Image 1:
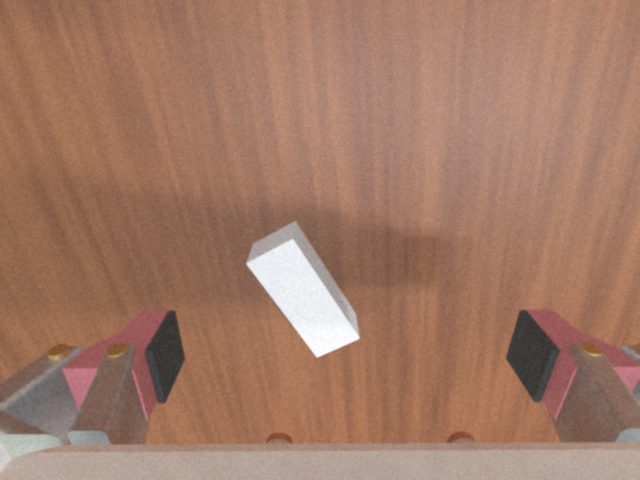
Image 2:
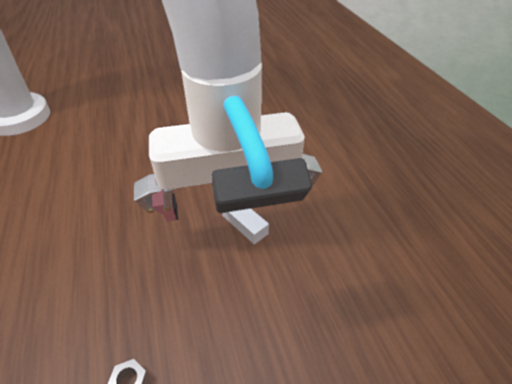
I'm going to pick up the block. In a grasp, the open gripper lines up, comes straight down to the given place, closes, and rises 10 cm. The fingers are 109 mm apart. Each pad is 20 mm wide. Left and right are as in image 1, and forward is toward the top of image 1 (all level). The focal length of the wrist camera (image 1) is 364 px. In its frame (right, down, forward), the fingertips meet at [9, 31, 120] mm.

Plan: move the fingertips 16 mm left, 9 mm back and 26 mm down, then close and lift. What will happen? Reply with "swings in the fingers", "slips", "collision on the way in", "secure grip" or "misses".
misses

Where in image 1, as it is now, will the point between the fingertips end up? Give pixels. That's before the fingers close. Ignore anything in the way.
[302, 308]
